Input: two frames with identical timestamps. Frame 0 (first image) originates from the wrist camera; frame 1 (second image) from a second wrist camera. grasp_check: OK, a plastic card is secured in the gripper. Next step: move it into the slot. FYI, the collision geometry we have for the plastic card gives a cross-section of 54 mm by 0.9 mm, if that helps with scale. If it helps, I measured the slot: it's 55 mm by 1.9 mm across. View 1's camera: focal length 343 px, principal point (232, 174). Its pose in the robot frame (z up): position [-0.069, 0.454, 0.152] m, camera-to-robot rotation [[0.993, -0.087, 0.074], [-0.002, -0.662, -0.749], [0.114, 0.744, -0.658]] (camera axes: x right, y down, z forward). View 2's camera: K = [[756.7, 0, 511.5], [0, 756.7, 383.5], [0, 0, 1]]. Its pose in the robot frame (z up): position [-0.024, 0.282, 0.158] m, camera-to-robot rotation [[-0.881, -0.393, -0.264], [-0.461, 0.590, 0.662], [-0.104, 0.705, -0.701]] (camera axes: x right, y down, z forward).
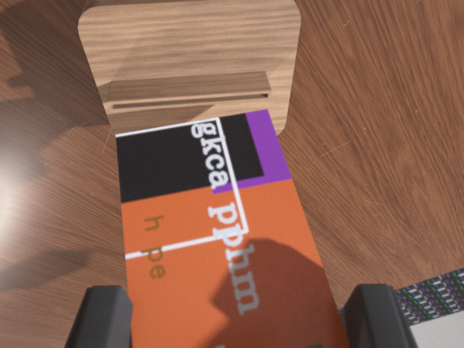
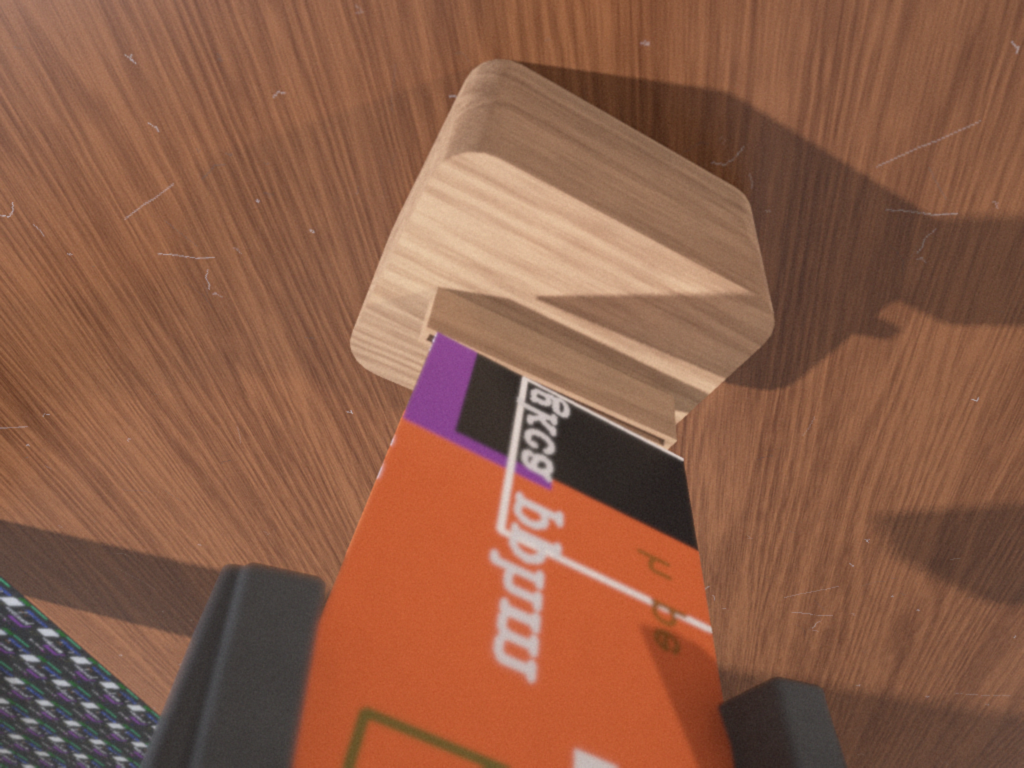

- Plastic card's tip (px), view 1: (193, 121)
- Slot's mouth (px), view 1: (191, 101)
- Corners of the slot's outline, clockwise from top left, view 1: (112, 104), (267, 93), (266, 97), (113, 108)
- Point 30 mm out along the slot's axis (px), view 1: (195, 162)
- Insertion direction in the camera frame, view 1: [-0.11, -0.74, 0.66]
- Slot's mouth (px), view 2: (552, 393)
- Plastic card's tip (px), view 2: (563, 398)
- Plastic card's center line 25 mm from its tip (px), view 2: (557, 478)
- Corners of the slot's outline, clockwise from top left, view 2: (432, 334), (667, 440), (661, 445), (428, 341)
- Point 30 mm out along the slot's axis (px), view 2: (541, 517)
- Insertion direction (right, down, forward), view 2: [0.10, -0.71, 0.70]
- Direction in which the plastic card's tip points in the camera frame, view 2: [0.10, -0.51, 0.86]
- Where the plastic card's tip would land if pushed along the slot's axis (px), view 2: (564, 378)
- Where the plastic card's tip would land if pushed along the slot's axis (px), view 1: (192, 112)
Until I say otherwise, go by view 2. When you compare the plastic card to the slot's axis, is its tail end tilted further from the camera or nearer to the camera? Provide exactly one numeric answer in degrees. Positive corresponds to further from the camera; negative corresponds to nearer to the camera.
-14
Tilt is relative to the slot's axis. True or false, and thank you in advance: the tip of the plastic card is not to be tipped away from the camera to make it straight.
True
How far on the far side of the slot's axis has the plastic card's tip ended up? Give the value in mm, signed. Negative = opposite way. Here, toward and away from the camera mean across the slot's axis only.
-4.4
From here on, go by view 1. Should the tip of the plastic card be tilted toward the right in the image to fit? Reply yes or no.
yes
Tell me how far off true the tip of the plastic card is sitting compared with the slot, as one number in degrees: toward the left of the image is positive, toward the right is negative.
7°
